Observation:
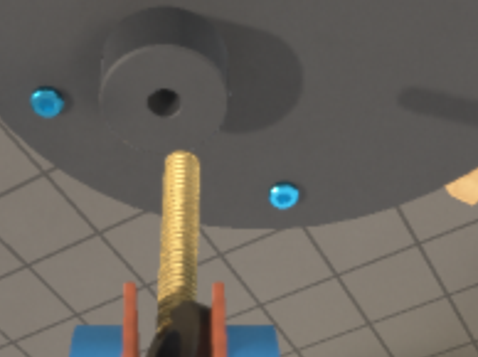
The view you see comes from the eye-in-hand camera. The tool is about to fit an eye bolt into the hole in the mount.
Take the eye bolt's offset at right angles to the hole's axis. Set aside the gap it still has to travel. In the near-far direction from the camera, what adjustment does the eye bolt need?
Move it farther from the camera.

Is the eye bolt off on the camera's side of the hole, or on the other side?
the camera's side

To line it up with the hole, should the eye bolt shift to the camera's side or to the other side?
the other side

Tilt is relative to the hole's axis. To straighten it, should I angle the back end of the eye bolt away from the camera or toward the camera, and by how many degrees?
Away from the camera, 2 degrees

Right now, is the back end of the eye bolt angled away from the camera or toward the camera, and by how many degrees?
Toward the camera, 2 degrees

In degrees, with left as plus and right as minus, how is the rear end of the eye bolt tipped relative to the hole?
+2°

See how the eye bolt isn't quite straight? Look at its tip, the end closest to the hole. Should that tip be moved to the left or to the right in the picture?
Left

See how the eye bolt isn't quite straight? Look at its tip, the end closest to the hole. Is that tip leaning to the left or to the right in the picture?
Right

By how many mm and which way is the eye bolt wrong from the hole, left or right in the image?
2 mm right
